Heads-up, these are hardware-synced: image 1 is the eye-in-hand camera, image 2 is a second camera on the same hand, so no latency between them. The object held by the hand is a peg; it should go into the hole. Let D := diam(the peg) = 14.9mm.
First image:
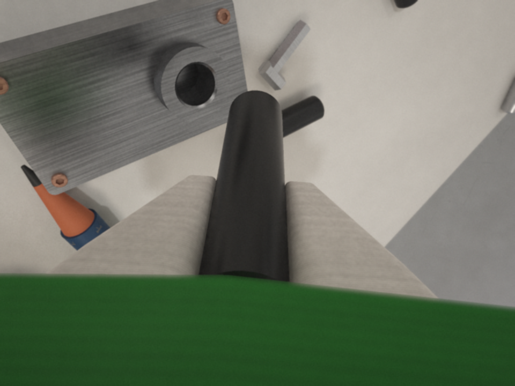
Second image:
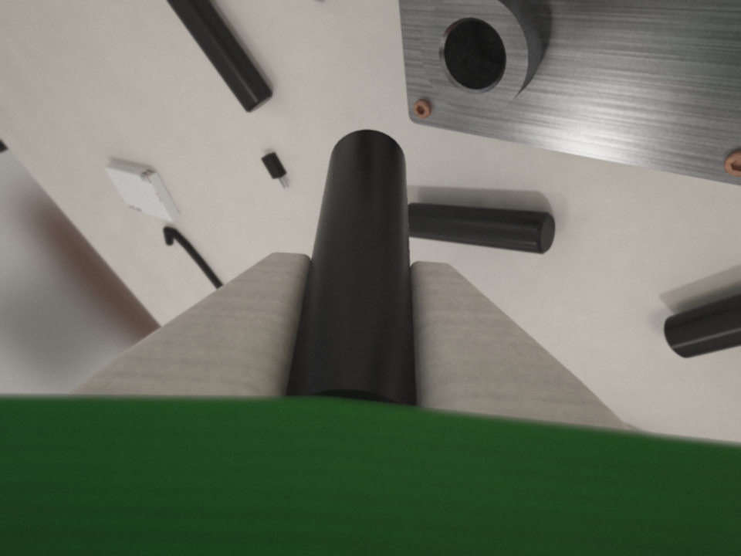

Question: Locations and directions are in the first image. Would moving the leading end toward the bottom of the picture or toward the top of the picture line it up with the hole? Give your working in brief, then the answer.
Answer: Leading end at [255, 113], hole at [197, 86]
Gap along the axis ≈ 42.9 mm
Pushed straight in, it lands at [194, 74]
Its miss has a component of 12.2 px toward the top of the picture
Scale that way ≈ 2.71 px/mm
Offset = 12.2 / 2.71 = 4.5 mm
So: Down
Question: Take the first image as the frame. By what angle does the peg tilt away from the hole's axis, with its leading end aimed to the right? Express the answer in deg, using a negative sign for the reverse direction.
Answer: 34
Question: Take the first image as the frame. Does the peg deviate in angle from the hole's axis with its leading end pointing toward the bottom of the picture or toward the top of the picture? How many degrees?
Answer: Up, 6°
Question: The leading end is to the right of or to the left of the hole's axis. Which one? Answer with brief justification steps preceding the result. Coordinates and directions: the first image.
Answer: Leading end at [255, 113], hole at [197, 86]
Gap along the axis ≈ 42.9 mm
Pushed straight in, it lands at [194, 74]
Its miss has a component of 1.8 px to the left
Scale that way ≈ 2.52 px/mm
Offset = 1.8 / 2.52 = 0.7 mm
So: Left
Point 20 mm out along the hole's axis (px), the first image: [221, 102]
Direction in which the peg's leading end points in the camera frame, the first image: [0.03, -0.67, 0.74]
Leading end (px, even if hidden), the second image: [367, 162]
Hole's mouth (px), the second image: [471, 57]
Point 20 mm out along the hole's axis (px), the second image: [427, 92]
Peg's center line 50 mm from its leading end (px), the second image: [353, 365]
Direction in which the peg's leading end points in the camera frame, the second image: [0.03, -0.67, 0.74]
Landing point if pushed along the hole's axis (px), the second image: [471, 77]
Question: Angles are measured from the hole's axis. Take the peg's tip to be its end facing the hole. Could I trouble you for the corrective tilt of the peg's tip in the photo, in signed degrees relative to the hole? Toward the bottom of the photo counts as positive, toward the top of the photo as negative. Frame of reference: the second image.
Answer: +20°
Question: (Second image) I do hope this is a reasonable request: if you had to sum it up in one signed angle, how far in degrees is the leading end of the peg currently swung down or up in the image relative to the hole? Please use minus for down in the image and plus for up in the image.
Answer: +20°
